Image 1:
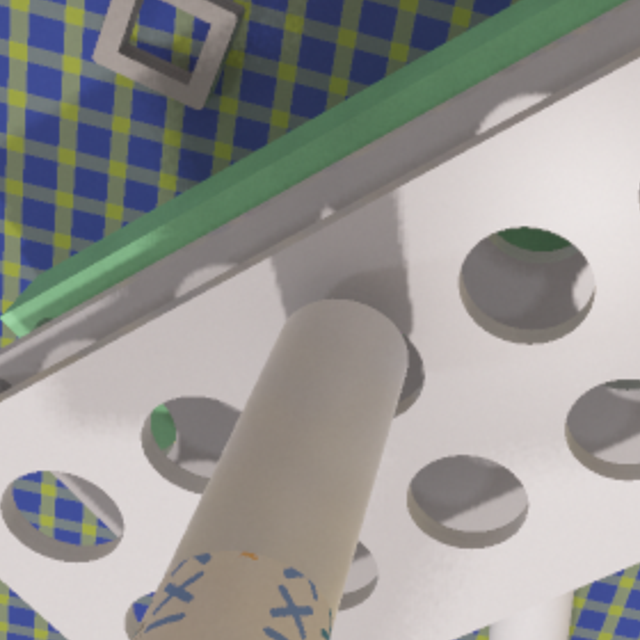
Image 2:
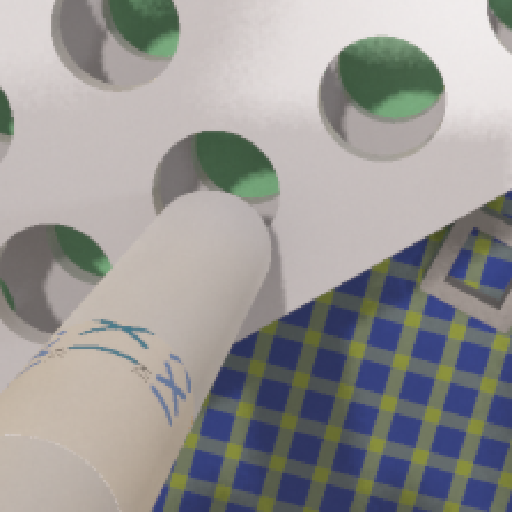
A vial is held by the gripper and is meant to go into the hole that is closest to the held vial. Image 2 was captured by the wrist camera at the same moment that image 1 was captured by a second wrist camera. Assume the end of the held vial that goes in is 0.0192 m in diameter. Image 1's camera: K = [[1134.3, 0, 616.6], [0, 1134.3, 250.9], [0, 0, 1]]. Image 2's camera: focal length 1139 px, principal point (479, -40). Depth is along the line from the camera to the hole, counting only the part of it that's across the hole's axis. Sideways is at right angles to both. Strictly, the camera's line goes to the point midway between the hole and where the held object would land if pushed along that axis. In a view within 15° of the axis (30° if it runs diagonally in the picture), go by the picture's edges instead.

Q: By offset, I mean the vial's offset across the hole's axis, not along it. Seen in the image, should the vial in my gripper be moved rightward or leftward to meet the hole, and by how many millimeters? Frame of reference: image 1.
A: Rightward, 3 mm

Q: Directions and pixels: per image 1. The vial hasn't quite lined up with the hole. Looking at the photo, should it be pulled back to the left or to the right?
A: It should be pulled back to the right.

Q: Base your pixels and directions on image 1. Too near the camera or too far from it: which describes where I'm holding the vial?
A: Too near the camera.
